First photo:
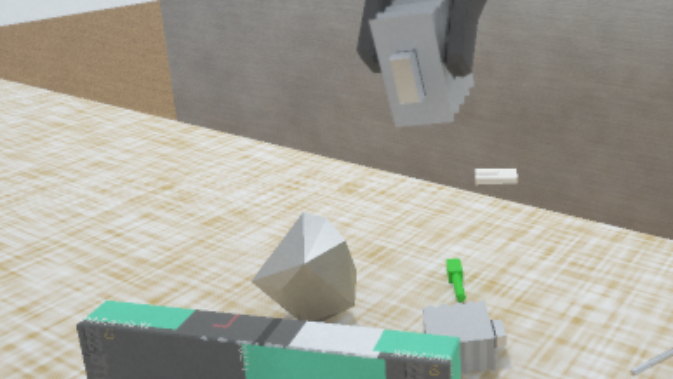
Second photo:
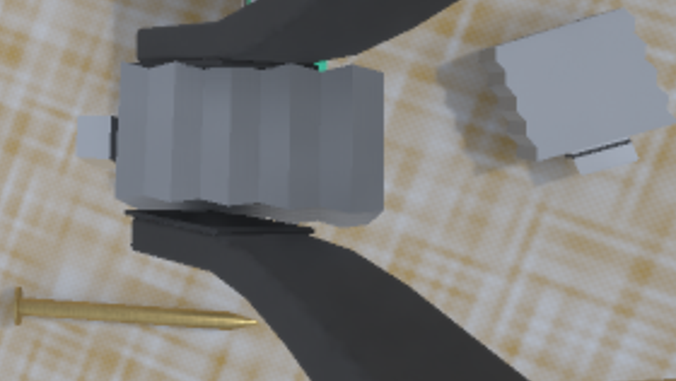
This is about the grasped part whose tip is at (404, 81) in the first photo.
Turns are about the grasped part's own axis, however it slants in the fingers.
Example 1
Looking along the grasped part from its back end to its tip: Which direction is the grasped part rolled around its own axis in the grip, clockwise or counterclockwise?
Clockwise
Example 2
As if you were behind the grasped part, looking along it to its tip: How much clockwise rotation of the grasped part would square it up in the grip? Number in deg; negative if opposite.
-9
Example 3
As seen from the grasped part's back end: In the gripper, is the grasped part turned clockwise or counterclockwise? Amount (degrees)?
Clockwise, 9°
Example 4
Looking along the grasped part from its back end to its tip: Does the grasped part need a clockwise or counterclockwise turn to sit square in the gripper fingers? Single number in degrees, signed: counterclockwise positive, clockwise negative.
9
